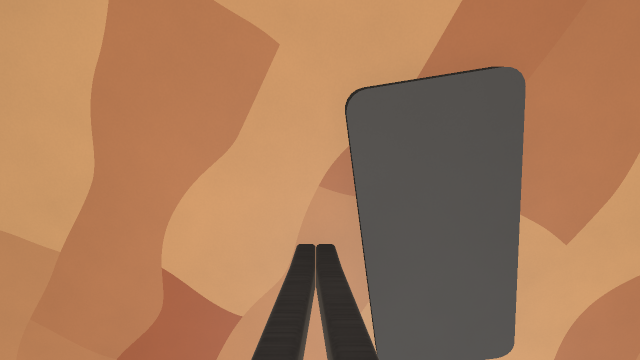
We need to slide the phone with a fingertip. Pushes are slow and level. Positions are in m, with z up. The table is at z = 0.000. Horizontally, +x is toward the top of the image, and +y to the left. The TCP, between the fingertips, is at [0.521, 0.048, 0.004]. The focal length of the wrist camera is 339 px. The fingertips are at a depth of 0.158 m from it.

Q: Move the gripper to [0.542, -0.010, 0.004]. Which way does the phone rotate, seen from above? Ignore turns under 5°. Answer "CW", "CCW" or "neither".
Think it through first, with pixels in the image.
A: The push goes from [315, 256] to [445, 216].
In the image, it goes mostly right.
The center of mass is at [437, 238].
The push's line passes above the center of mass.
Pushing right, above the center of mass, turns it clockwise.
Answer: CW
